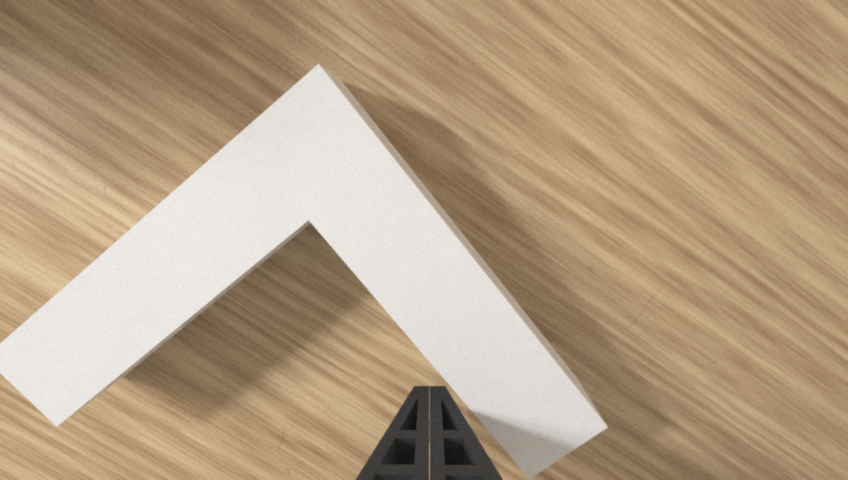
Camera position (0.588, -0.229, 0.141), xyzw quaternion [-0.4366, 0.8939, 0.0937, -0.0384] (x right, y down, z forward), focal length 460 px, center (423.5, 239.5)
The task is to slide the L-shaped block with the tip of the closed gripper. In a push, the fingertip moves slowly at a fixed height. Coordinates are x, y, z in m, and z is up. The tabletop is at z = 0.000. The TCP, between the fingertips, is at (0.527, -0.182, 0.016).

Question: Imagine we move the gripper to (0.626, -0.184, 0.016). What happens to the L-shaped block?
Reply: It slides along with almost no turn.

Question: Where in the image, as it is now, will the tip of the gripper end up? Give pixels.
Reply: (209, 139)

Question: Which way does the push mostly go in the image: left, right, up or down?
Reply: up

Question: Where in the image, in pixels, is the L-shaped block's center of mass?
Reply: (317, 275)

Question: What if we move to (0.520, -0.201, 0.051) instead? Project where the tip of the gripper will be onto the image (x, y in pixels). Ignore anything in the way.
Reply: (516, 473)

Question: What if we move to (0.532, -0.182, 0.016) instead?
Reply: (421, 398)

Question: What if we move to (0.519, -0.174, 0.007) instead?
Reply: (425, 424)

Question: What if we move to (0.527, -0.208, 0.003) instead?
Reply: (494, 340)
